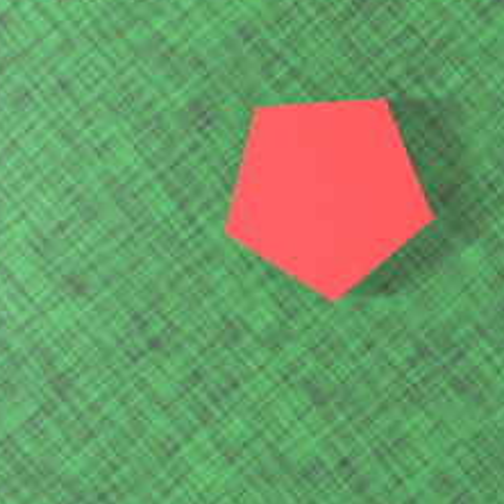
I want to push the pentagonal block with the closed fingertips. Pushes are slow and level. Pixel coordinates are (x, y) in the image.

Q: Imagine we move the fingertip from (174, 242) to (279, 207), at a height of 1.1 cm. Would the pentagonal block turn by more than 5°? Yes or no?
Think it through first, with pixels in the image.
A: In the image, it goes mostly right.
The center of mass is at (324, 191).
The push's line passes through the center of mass.
Pushing right, through the center of mass, slides it with almost no turn.
Answer: No
